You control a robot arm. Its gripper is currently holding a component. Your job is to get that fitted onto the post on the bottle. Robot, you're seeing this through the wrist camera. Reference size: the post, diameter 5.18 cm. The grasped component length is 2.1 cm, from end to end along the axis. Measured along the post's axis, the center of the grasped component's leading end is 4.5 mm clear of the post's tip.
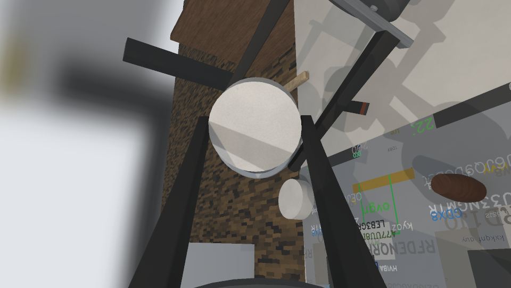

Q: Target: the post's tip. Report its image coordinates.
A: [258, 146]
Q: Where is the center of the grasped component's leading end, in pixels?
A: [256, 120]
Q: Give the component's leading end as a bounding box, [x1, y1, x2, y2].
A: [214, 77, 298, 159]
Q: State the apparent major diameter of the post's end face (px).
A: 68 px
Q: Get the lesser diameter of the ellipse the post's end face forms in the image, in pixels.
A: 64 px
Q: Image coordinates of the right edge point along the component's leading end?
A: [299, 119]
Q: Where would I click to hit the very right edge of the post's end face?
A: [292, 145]
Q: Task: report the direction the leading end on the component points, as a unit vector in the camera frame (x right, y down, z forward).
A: [0.06, -0.34, 0.94]
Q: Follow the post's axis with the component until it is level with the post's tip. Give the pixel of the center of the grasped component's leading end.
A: [256, 118]
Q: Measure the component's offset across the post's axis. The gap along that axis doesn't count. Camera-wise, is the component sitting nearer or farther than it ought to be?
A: nearer
